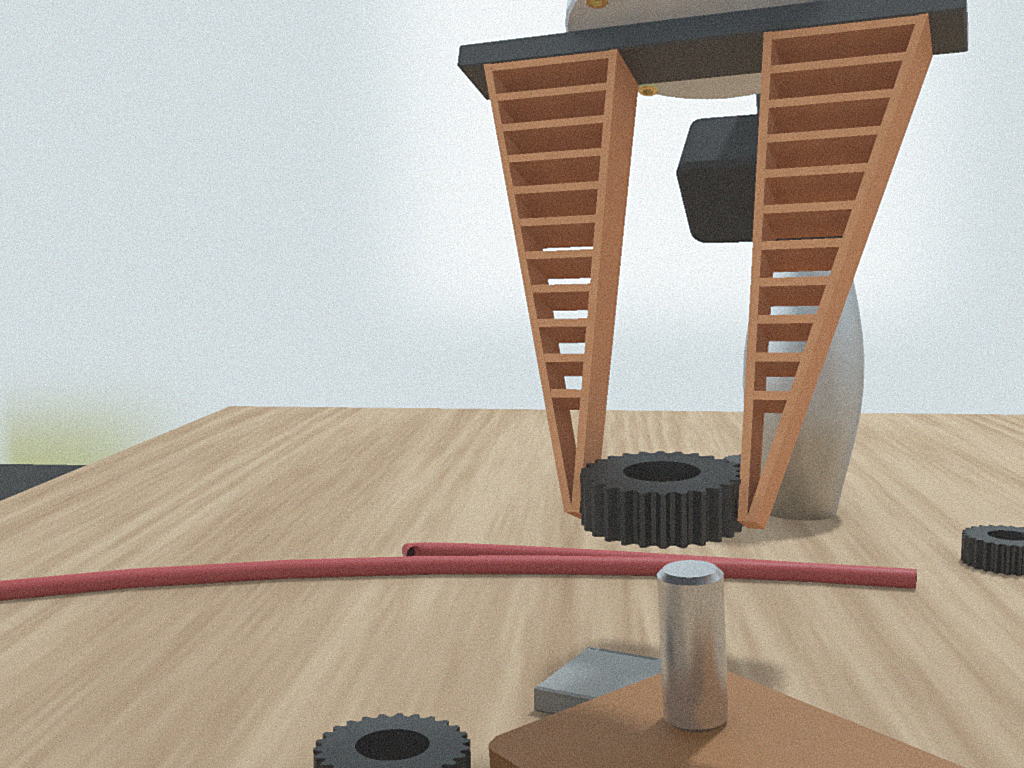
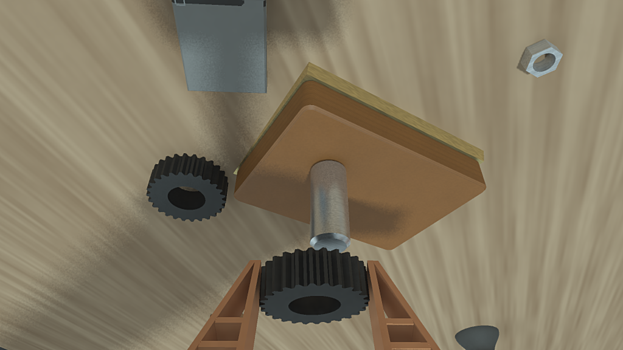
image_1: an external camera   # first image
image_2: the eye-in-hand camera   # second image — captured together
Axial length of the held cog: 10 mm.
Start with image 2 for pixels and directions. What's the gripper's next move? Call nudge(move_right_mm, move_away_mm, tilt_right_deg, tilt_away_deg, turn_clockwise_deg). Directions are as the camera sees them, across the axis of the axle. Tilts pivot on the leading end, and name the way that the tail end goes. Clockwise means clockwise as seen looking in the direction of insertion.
nudge(5.3, 0.5, -2, -1, 0)
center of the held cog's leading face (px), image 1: (661, 522)
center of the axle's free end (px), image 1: (690, 568)
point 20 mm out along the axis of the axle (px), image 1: (686, 468)
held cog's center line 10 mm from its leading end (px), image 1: (661, 472)
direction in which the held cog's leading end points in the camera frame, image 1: [0.03, 0.98, 0.19]
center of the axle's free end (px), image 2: (330, 246)
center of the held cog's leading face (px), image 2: (313, 272)
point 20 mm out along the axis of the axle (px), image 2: (331, 309)
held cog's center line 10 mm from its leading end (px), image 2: (314, 304)
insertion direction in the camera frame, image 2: [0.01, -0.78, 0.63]
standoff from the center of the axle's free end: 9 mm
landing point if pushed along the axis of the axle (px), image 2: (313, 246)
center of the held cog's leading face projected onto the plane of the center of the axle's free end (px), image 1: (663, 566)
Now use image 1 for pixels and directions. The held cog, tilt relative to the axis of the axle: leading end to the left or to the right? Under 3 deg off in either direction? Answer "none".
none
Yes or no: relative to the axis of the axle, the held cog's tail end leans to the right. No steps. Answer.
yes
